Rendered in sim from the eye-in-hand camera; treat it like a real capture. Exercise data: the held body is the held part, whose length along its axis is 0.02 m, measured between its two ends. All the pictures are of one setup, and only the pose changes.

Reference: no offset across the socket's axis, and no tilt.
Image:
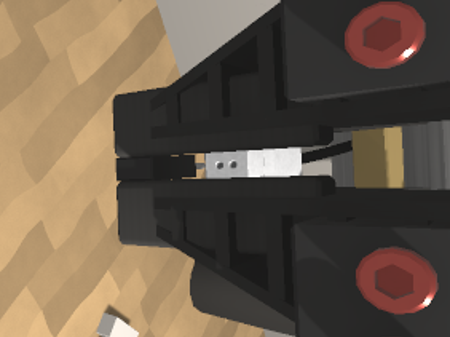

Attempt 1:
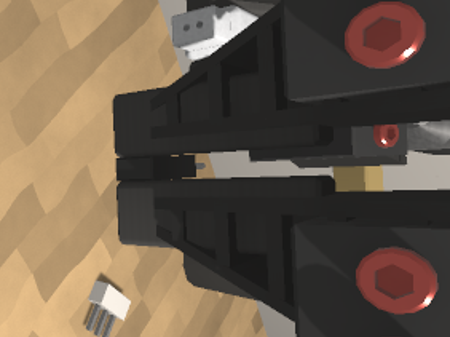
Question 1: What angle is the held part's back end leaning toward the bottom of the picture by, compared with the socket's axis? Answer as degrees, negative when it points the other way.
0

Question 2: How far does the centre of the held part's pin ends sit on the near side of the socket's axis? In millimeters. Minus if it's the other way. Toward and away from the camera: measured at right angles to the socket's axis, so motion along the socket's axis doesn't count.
+11

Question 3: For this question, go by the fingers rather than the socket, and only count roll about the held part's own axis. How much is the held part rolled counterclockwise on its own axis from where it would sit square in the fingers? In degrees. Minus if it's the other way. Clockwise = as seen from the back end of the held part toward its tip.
0
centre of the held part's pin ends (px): (195, 166)

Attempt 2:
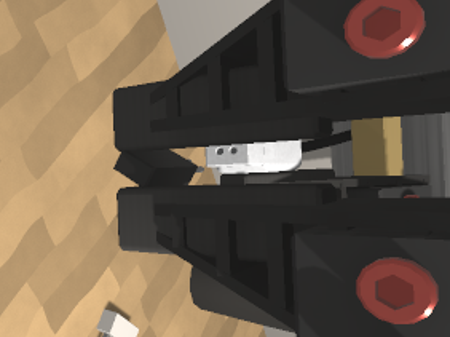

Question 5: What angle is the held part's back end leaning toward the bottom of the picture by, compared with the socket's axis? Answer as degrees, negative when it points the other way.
0

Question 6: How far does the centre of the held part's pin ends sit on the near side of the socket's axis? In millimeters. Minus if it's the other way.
0

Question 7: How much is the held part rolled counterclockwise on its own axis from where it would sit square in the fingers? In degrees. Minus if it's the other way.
-32
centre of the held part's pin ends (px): (195, 165)

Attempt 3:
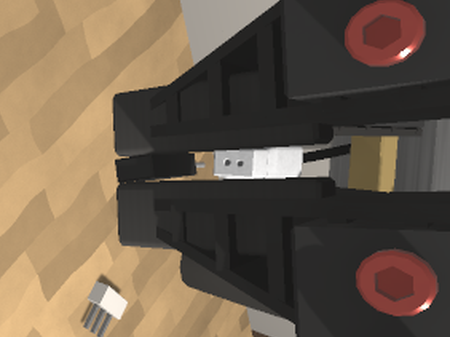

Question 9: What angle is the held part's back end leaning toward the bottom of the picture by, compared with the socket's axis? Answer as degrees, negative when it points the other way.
0

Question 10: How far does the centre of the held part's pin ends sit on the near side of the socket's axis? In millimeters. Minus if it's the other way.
+3

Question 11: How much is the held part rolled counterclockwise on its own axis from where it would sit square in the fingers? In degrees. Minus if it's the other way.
+5
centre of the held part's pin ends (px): (195, 165)

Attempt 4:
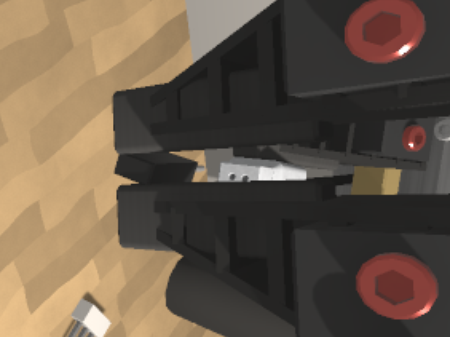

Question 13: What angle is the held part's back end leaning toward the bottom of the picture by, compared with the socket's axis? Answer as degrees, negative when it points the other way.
+5

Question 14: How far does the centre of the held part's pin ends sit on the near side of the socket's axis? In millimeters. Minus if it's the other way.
+1

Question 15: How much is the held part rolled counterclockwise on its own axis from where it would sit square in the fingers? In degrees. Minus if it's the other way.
-21
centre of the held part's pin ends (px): (195, 165)

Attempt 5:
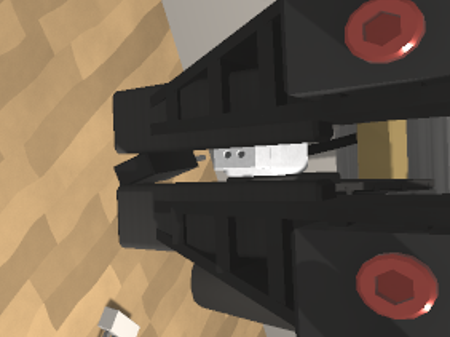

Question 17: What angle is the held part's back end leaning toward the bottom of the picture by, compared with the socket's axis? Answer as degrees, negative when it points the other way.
+3

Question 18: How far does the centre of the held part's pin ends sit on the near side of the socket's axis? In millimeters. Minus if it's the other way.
0

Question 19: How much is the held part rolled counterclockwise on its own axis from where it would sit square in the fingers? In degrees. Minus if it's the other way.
+19
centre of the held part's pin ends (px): (196, 160)

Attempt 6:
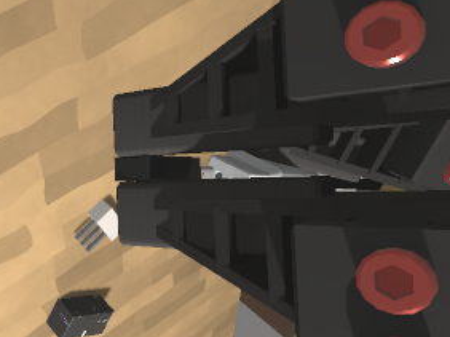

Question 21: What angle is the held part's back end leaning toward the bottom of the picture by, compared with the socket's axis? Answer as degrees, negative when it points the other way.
+1

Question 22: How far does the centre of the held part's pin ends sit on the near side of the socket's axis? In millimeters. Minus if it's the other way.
+1

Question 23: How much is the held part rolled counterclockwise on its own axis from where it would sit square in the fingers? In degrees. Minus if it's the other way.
0
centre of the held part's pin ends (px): (204, 169)

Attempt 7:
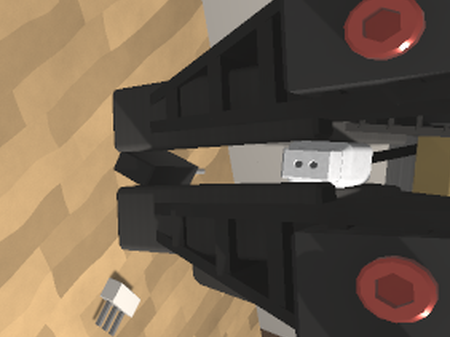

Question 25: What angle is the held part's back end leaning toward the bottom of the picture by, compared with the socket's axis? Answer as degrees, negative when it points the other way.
-1

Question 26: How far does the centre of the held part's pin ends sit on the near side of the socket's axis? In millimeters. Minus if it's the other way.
-10

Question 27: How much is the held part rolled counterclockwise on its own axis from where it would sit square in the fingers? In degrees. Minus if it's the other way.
-29
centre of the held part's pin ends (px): (195, 168)
